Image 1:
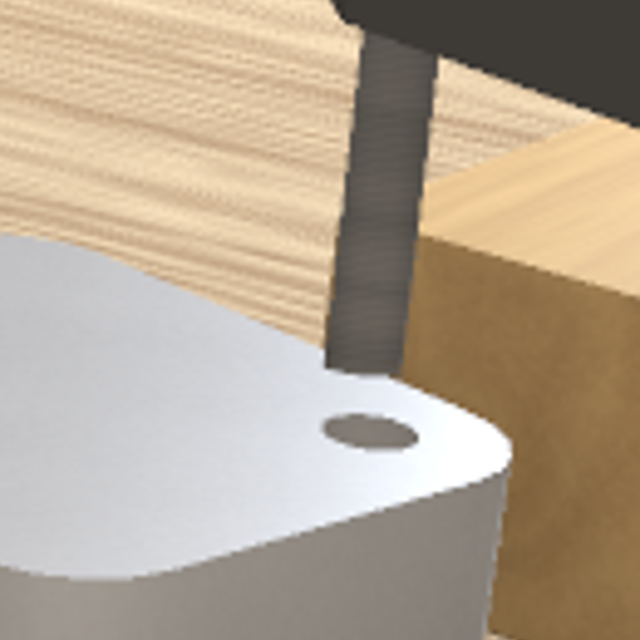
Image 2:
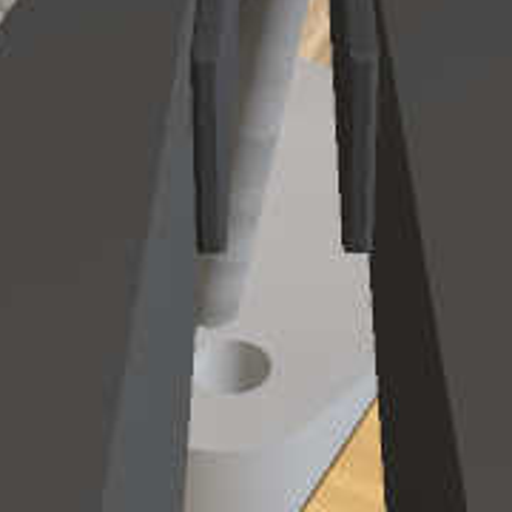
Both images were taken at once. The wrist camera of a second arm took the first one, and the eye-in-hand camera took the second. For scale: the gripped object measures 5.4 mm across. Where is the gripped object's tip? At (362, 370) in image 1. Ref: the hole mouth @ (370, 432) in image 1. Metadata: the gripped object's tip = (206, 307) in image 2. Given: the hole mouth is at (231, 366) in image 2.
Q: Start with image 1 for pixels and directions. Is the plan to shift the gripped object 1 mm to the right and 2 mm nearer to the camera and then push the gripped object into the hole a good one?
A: Not yet. That move goes the wrong way. Swing the gripped object's top 12° nearer to the camera, pivoting on its bottom. Move the gripped object 1 mm to the right and 2 mm further from the camera. Then guide it straight in.
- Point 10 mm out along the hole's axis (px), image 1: (387, 298)
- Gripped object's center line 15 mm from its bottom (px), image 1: (387, 155)
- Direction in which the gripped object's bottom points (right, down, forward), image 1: [-0.11, 0.98, 0.17]
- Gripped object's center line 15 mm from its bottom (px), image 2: (239, 156)
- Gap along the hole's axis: 5 mm
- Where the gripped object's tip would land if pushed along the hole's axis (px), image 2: (207, 358)
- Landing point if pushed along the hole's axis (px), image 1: (353, 440)
